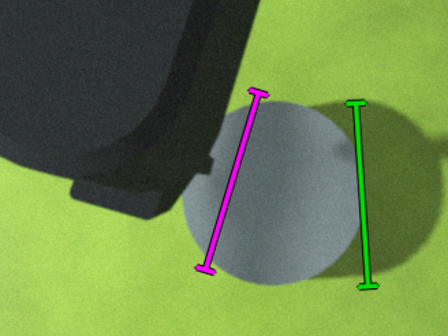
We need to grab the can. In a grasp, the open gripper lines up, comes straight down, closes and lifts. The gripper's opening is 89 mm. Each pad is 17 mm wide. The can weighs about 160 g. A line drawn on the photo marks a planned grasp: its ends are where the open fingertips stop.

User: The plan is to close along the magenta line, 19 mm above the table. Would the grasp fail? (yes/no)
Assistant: no
